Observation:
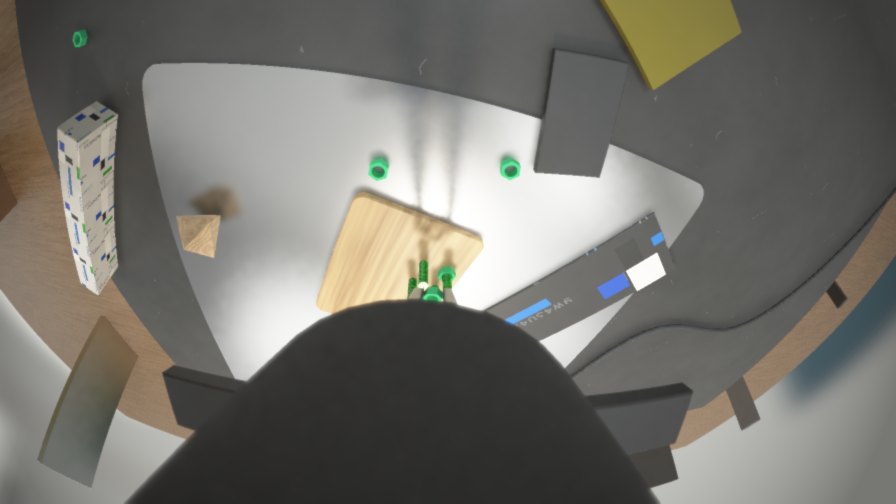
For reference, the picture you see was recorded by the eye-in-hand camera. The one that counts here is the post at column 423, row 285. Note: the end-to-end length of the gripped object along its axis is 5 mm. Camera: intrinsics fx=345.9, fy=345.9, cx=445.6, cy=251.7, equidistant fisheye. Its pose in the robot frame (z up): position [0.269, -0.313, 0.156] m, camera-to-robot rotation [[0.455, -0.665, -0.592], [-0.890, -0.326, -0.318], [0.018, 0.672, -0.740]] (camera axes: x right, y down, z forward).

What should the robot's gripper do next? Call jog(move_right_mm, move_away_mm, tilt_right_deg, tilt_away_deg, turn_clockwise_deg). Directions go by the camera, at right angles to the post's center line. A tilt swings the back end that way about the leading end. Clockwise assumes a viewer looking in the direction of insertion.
jog(-6.0, 1.0, 7, -6, 0)
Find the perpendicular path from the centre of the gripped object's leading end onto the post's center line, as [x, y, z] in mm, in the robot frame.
[-3.4, 5.1, 0.0]
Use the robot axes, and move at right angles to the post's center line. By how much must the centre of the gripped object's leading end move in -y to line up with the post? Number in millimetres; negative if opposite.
-5
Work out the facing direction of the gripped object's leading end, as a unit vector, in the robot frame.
[0.14, -0.06, -0.99]
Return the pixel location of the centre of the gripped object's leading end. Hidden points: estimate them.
[433, 291]
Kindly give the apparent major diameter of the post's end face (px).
10 px
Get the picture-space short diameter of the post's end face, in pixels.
7 px
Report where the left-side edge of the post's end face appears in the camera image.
[418, 285]
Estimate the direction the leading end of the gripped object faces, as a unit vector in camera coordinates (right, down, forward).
[0.10, -0.74, 0.66]
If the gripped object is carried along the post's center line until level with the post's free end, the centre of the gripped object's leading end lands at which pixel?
[433, 284]
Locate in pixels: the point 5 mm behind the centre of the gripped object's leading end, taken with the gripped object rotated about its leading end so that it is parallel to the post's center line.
[433, 298]
